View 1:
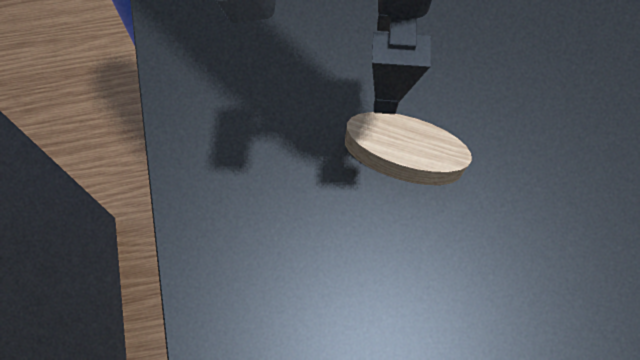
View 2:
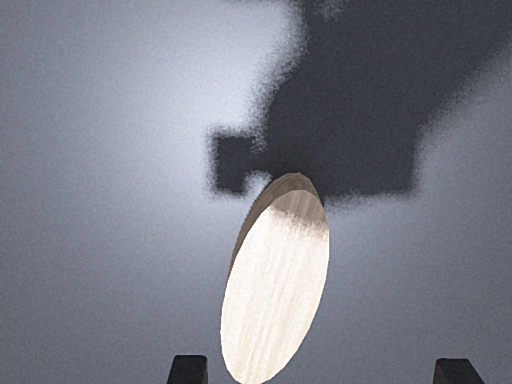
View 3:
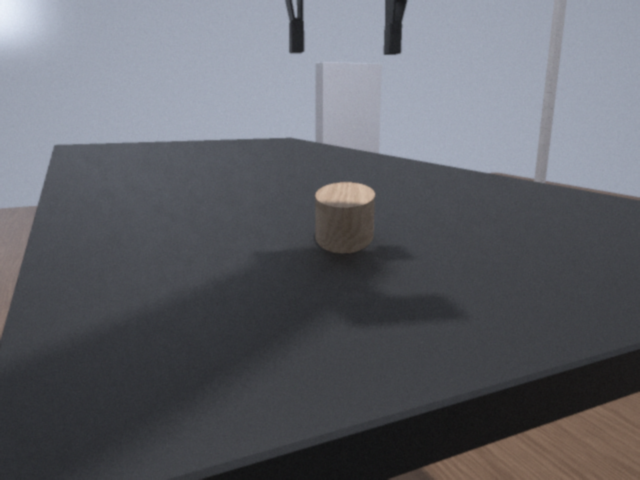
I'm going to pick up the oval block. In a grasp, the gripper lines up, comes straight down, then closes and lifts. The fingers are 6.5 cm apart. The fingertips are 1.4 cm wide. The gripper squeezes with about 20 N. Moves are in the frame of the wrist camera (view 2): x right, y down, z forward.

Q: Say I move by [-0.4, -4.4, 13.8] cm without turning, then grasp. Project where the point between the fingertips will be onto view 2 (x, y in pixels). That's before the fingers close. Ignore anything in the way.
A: [280, 210]

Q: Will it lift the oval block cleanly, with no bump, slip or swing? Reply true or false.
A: true

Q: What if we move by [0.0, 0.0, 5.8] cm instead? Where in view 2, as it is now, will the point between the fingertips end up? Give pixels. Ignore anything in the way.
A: [300, 323]

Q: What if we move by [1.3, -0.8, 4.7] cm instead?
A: [335, 312]

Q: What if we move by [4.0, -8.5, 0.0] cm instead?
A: [458, 88]

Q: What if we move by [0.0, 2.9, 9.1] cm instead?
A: [293, 362]

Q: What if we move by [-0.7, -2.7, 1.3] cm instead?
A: [291, 280]

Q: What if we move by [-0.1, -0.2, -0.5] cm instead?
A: [319, 383]
